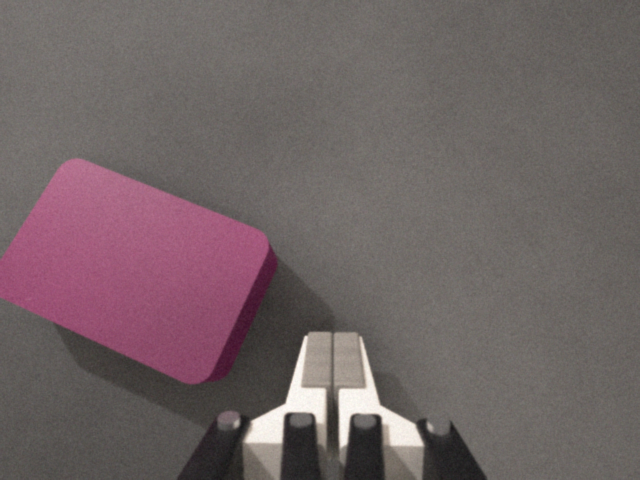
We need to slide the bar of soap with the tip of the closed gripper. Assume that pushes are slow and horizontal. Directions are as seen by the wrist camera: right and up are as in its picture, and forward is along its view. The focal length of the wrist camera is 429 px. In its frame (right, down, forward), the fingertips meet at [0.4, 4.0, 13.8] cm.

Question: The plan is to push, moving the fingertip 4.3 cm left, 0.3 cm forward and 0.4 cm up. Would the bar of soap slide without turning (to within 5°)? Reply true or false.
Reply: false

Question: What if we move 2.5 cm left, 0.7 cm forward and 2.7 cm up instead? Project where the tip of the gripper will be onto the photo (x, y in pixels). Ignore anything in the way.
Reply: [257, 277]

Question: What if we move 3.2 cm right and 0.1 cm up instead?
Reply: [433, 360]

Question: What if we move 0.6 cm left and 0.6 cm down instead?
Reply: [313, 382]

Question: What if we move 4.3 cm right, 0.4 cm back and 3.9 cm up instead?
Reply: [471, 243]
